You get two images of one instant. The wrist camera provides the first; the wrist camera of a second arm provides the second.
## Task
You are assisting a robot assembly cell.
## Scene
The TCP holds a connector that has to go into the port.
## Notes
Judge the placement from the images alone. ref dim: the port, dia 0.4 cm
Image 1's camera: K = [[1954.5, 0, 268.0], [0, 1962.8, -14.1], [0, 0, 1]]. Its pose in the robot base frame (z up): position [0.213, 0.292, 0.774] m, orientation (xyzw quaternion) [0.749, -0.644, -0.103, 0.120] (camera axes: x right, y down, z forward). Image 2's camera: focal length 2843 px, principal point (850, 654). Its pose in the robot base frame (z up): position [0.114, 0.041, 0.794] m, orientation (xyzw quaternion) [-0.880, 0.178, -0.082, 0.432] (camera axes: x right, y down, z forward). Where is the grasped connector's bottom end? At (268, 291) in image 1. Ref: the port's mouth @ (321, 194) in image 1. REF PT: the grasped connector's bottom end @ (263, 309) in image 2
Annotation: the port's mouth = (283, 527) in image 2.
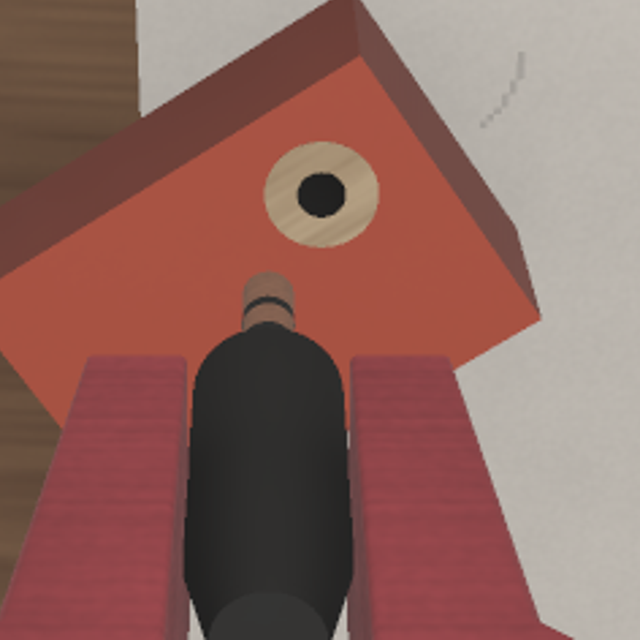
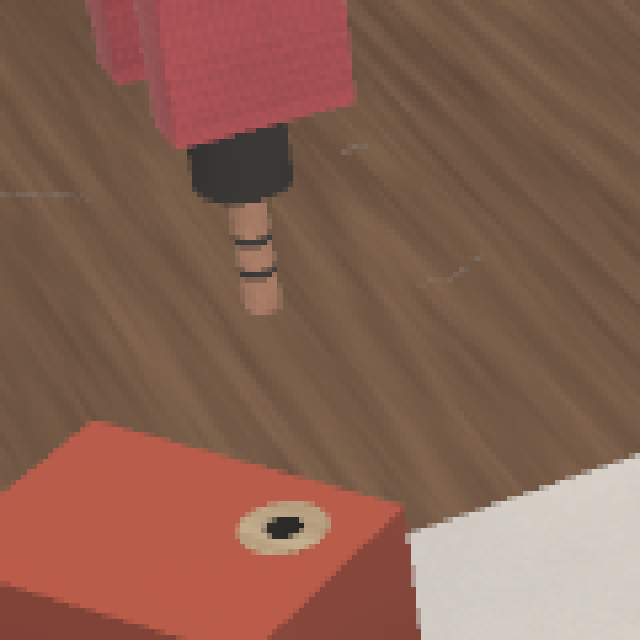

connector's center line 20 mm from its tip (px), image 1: (268, 446)
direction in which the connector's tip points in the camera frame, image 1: [0.00, -0.31, 0.95]
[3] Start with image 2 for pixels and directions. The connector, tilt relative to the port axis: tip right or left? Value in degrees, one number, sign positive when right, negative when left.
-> 0
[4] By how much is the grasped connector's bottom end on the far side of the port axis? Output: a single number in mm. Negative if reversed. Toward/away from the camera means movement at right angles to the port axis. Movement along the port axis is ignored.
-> 5
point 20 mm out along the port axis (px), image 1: (328, 312)
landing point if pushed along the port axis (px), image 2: (293, 498)
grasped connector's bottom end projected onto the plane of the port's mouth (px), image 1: (268, 162)
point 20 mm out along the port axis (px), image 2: (256, 357)
